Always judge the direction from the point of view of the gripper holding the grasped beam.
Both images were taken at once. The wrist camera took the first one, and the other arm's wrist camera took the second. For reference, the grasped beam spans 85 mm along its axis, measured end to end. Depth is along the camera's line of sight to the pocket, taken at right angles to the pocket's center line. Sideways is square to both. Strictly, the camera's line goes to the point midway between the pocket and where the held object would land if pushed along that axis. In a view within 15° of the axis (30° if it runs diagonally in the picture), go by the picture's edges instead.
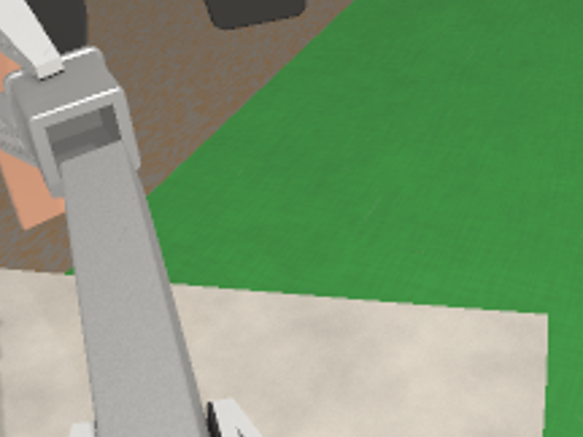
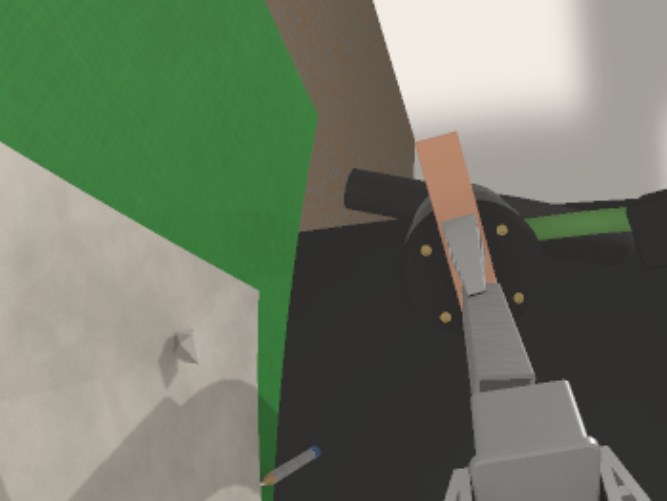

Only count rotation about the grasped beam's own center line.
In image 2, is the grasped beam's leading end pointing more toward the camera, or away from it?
toward

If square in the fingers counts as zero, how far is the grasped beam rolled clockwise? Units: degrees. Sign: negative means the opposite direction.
-14
